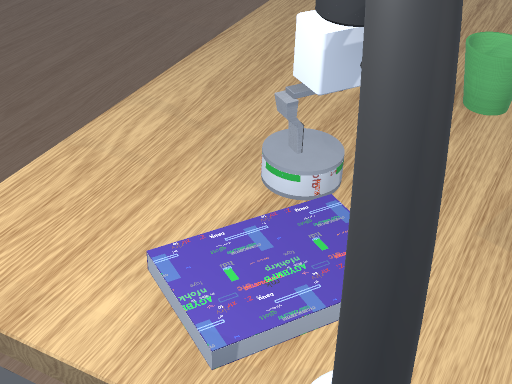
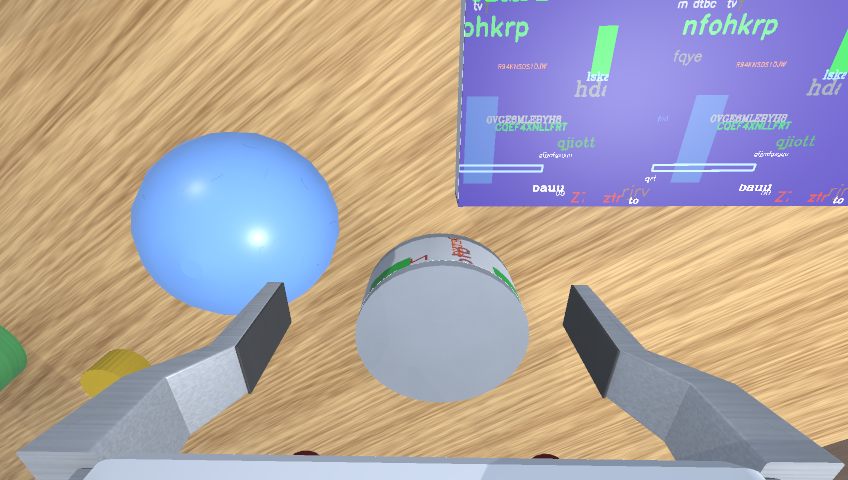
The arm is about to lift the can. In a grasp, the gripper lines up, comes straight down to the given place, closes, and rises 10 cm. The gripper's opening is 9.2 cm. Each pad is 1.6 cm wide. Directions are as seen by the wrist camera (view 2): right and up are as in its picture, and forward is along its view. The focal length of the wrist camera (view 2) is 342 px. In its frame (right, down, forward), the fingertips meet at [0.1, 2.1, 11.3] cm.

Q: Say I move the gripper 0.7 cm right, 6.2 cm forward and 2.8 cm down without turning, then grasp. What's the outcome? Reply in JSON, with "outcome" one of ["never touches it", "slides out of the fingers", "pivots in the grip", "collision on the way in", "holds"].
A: {"outcome": "holds"}
